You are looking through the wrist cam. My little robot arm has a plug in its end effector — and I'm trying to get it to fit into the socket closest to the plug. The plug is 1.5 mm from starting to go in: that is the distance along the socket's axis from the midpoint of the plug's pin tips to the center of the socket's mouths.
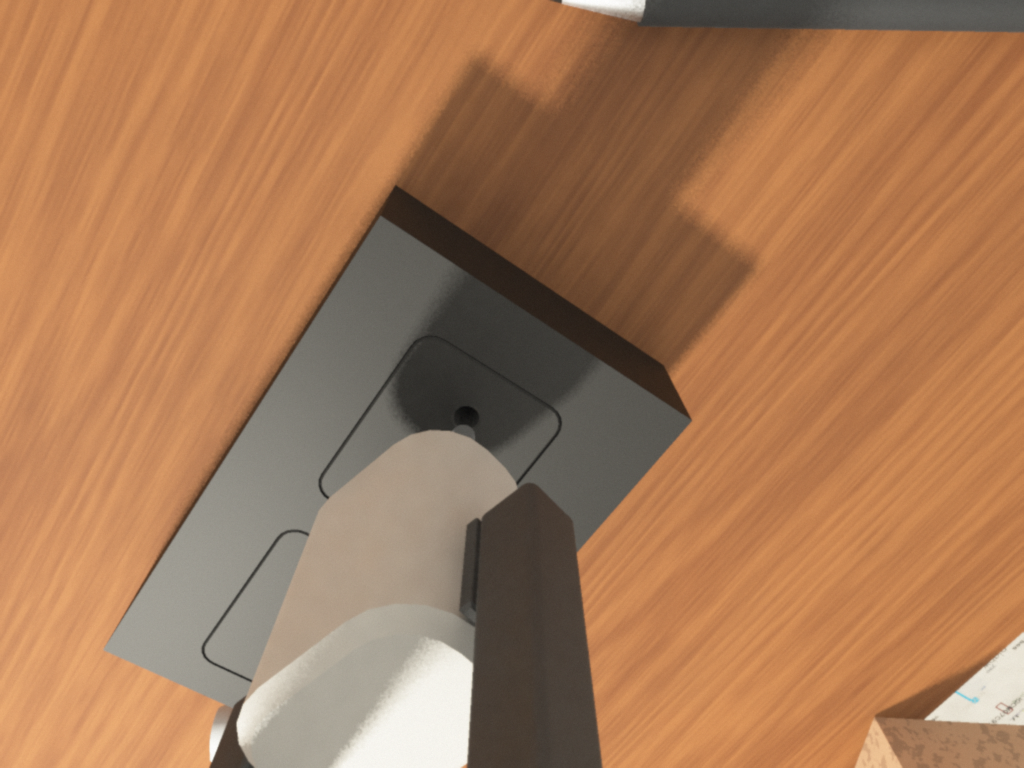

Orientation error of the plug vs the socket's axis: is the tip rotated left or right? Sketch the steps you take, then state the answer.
Tip at [426, 463]
50 mm back along its center line: [392, 647]
If it were straight, that would be at [405, 648]
The difference has a component of 13.1 px left
At about 7.43 px/mm, that's 13.1 / 7.43 = 1.8 mm
Its tail end leans asin(1.8 / 50) = 2° that way, so its tip points right
So: Right
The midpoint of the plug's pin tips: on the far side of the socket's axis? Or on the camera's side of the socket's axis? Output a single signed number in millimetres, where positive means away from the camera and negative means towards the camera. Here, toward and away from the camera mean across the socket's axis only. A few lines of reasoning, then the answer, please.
Tip at [426, 463], socket at [438, 454]
Gap along the axis ≈ 1.5 mm
Pushed straight in, it lands at [427, 459]
Its miss has a component of 5.4 px away from the camera
Scale that way ≈ 4.54 px/mm
Offset = 5.4 / 4.54 = 1.2 mm
So: 1.2
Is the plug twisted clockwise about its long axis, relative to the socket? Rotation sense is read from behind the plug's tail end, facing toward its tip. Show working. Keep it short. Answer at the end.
Across its tip, its midline runs from [419, 456] to [434, 470]
Matched to the socket, that would run from [417, 457] to [436, 468]
So it's rolled about 13° clockwise
So: Yes
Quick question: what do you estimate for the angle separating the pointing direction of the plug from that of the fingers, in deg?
0°
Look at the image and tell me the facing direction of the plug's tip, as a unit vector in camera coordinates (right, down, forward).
[0.00, -0.41, 0.91]
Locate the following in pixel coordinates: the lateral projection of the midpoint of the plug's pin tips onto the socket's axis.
[438, 458]
